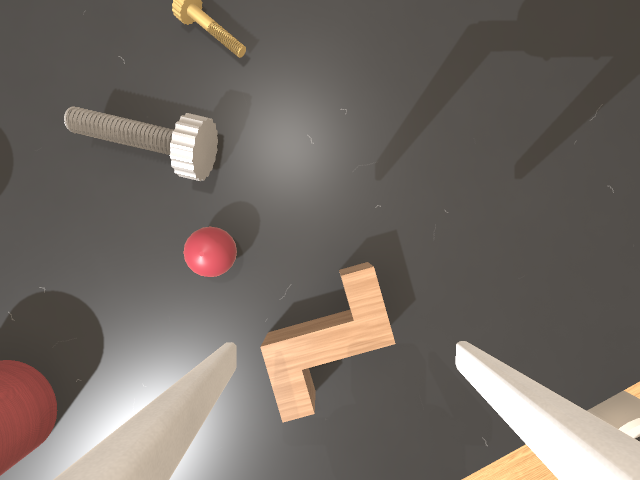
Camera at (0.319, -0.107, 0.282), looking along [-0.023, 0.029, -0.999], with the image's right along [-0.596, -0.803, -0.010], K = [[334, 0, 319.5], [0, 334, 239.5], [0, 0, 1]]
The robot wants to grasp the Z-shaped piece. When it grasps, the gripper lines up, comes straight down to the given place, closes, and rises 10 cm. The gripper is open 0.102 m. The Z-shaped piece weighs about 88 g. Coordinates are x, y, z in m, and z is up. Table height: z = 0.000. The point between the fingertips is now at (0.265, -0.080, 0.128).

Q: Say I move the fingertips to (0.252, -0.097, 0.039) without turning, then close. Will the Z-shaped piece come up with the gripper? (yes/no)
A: no

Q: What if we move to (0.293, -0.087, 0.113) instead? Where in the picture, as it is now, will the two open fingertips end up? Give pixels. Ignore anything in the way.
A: (221, 293) and (422, 291)

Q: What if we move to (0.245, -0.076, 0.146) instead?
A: (247, 416) and (493, 415)

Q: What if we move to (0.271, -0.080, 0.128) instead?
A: (227, 345) and (446, 344)
